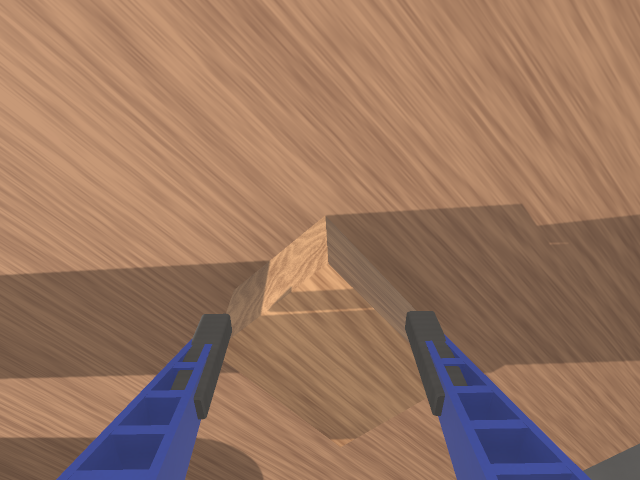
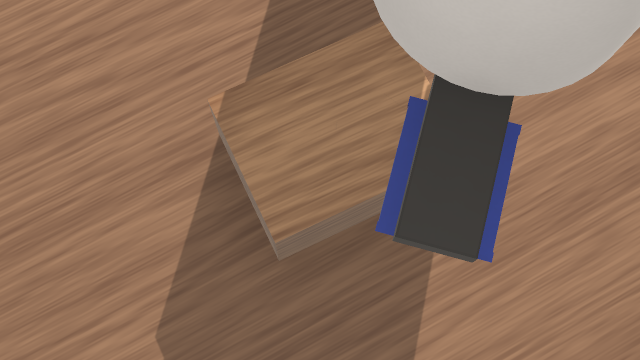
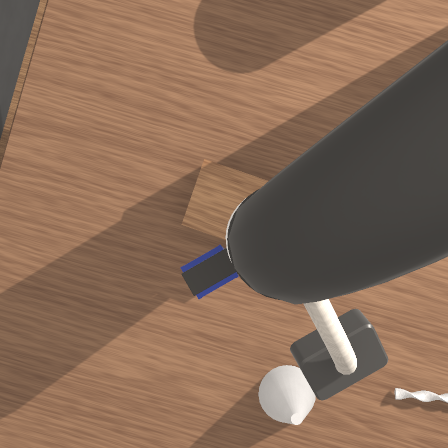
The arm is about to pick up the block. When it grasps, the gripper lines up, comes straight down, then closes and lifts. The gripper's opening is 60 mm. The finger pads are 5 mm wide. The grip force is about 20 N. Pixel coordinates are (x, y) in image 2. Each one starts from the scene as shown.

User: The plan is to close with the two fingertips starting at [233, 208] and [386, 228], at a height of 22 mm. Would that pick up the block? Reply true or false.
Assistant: false

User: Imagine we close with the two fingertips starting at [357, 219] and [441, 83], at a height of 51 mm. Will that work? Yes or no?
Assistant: No
